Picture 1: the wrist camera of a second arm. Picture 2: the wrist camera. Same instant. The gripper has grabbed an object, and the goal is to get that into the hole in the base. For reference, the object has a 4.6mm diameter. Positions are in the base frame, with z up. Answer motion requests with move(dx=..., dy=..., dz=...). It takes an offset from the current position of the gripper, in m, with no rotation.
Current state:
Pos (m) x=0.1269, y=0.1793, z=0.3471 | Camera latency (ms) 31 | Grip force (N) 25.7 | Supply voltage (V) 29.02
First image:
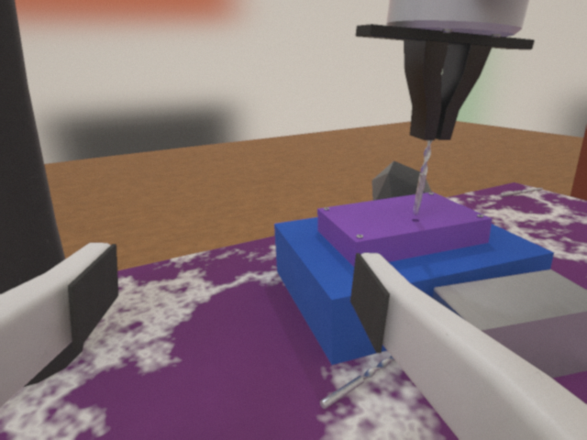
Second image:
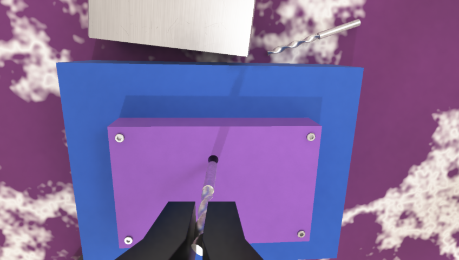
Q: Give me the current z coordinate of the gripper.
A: 0.3471 m
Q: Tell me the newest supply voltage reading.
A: 29.02 V
